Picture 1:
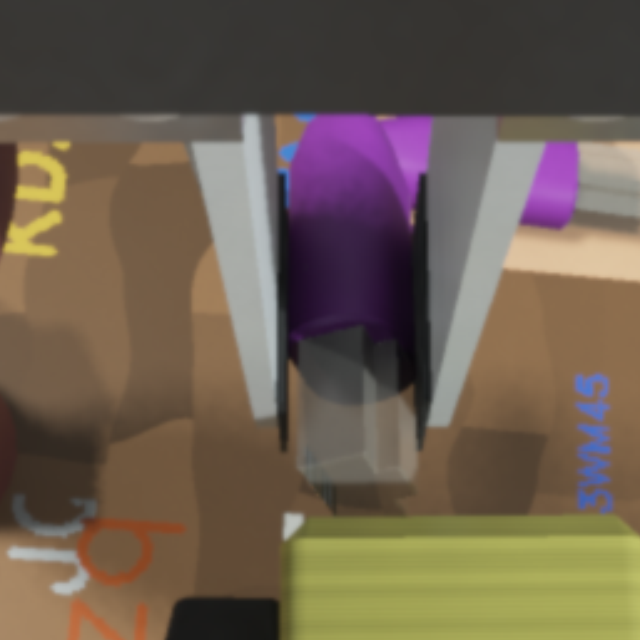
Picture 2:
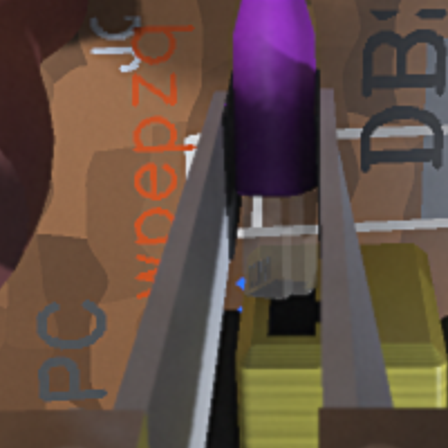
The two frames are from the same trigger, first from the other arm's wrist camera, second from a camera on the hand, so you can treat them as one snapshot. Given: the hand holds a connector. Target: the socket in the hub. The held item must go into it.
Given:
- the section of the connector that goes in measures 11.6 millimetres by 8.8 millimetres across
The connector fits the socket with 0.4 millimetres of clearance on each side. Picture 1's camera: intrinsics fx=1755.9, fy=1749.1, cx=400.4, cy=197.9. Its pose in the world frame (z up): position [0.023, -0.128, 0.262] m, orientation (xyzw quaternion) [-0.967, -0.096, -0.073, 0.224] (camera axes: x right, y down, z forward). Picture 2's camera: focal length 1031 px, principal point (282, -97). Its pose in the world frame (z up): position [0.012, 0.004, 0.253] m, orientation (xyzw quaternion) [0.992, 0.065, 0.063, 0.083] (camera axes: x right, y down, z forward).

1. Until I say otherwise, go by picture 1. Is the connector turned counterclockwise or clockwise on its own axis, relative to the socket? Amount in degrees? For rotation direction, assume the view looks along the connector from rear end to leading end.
Clockwise, 22 degrees
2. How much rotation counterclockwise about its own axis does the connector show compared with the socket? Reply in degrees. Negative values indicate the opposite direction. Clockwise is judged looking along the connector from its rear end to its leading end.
-22
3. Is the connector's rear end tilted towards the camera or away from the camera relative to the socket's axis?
Away
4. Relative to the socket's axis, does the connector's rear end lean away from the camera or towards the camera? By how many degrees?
Away, 19 degrees
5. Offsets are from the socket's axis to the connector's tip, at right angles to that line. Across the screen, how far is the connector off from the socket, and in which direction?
1.9 mm to the left
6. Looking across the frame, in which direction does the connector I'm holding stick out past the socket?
To the left.
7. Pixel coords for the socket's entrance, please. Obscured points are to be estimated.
(374, 536)
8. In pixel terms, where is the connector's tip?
(353, 494)
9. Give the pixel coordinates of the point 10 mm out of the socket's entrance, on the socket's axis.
(373, 431)
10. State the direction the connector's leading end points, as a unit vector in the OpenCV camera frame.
[0.03, 0.74, -0.67]
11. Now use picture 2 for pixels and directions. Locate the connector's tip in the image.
(279, 289)
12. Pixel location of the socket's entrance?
(292, 311)
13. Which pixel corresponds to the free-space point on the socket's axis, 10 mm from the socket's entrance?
(290, 254)
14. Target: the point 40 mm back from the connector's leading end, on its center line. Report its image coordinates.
(273, 30)
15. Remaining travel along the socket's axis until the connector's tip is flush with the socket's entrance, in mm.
4.0 mm
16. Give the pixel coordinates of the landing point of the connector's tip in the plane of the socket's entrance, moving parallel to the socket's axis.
(280, 311)
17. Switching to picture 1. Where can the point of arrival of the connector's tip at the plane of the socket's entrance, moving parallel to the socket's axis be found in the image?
(354, 536)
